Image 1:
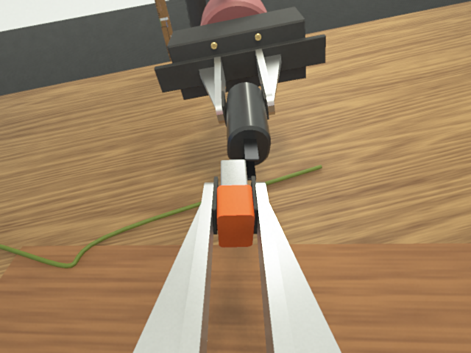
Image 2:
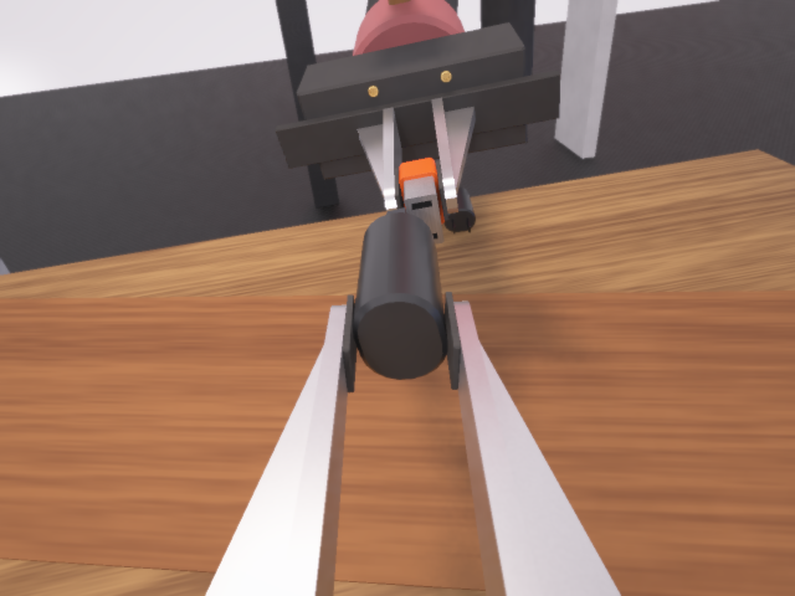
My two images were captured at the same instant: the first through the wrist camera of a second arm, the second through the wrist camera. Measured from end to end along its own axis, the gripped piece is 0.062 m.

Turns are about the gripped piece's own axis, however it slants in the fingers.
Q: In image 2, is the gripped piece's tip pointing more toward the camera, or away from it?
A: away
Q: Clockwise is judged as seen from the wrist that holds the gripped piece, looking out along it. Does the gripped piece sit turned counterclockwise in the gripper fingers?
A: yes
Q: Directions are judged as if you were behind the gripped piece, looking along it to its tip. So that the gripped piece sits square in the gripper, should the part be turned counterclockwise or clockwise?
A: clockwise
